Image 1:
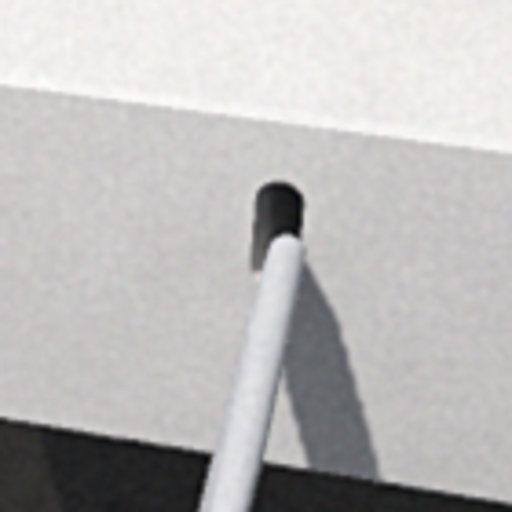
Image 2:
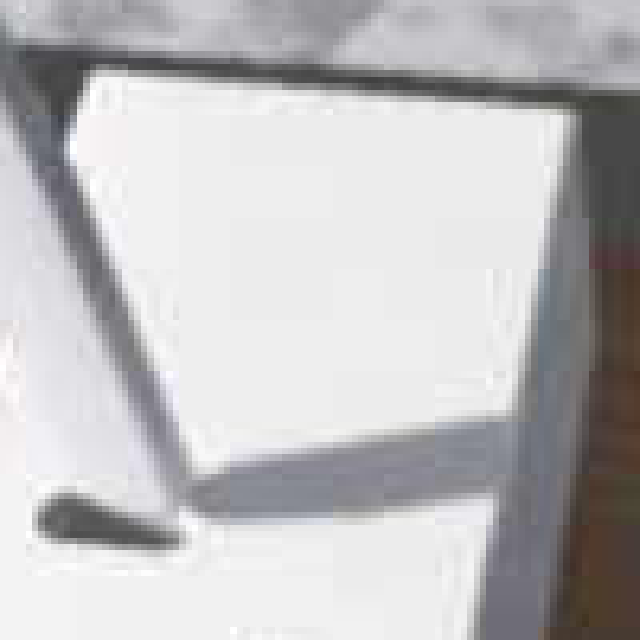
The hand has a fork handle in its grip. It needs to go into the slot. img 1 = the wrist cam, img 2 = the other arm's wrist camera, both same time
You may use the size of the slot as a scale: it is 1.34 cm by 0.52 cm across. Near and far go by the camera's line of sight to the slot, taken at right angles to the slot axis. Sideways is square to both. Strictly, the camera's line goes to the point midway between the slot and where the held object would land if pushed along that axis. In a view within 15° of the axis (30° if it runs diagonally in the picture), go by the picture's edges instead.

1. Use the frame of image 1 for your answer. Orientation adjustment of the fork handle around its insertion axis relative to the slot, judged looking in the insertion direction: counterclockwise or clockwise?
counterclockwise

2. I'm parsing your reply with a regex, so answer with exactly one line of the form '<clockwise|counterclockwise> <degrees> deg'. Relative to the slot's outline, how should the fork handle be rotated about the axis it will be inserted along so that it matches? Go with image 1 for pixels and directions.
counterclockwise 11 deg

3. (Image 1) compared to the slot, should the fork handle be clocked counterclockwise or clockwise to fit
counterclockwise

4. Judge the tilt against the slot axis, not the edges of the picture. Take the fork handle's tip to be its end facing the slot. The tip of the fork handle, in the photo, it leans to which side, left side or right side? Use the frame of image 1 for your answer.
left

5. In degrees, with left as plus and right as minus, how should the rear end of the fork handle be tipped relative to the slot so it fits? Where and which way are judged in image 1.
+2°

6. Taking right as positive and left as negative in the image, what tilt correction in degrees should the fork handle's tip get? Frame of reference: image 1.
2°

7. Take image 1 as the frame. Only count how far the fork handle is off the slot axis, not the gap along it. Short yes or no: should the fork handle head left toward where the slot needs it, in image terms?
Yes

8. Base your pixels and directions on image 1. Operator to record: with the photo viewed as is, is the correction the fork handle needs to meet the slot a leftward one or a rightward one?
Leftward

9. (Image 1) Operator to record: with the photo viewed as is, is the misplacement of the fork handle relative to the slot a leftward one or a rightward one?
Rightward

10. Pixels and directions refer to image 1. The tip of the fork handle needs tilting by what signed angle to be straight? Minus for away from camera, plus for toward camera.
+4°

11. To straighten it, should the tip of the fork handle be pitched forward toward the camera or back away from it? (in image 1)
The tip should be pitched forward toward the camera.

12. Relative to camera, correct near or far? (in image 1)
Near

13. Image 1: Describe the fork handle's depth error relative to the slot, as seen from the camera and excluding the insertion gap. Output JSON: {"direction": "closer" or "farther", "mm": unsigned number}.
{"direction": "farther", "mm": 2}
